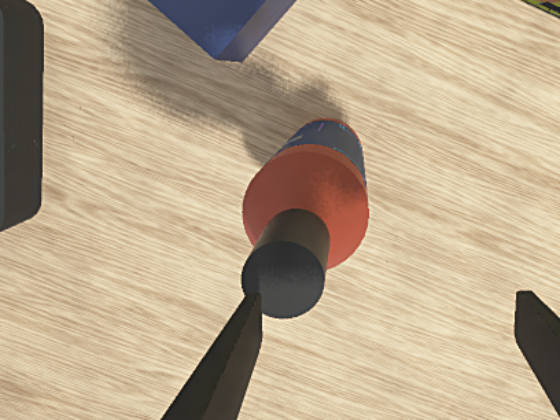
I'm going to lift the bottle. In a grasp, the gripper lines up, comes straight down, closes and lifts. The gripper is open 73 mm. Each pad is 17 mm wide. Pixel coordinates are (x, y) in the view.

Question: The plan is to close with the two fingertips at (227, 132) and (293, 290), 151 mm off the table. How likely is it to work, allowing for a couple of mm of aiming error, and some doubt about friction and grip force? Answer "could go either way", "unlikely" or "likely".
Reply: could go either way
